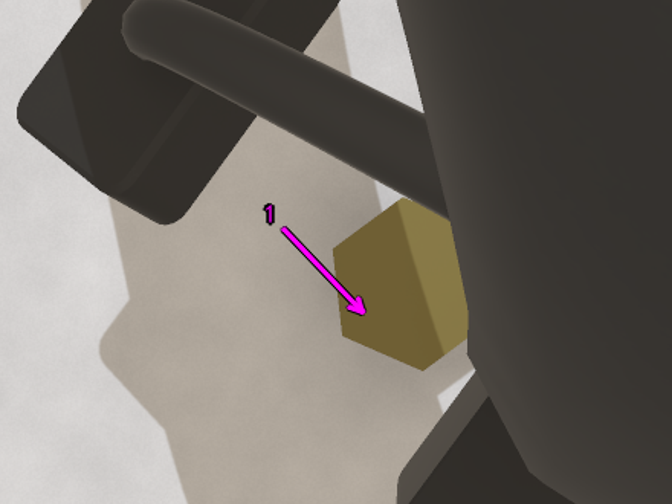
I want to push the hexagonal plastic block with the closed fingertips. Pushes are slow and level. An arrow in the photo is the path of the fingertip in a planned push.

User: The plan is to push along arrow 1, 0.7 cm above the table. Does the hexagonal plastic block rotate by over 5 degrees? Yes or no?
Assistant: Yes
